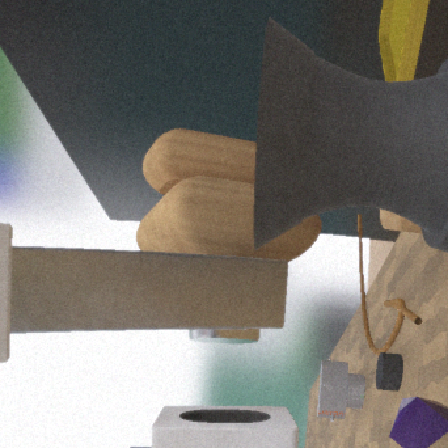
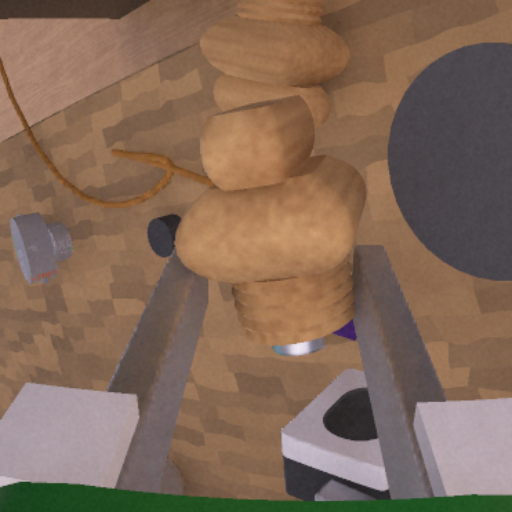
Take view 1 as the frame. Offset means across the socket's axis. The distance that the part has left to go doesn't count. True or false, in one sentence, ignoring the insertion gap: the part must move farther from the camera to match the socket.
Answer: False, it must not move farther from the camera.

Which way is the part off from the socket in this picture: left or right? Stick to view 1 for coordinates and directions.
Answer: left

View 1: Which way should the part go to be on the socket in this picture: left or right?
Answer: right

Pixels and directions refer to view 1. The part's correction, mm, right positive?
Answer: 0.7 mm

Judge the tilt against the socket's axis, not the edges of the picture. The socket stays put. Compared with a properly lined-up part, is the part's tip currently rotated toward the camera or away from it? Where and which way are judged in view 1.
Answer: The tip is rotated 9° toward the camera.

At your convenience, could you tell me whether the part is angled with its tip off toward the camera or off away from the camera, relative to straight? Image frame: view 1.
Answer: Toward
